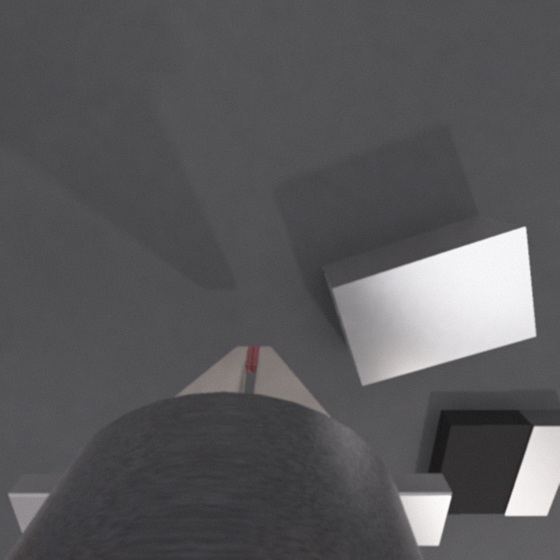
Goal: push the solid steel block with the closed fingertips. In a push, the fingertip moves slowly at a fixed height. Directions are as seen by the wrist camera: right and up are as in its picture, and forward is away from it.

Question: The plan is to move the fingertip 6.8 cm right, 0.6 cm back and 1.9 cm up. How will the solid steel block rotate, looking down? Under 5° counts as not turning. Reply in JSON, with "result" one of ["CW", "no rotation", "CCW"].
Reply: {"result": "no rotation"}

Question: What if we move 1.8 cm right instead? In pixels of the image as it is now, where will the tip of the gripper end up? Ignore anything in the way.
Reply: (291, 349)

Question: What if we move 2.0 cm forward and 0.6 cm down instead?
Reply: (257, 352)

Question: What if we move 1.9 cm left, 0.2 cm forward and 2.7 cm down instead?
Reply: (213, 406)
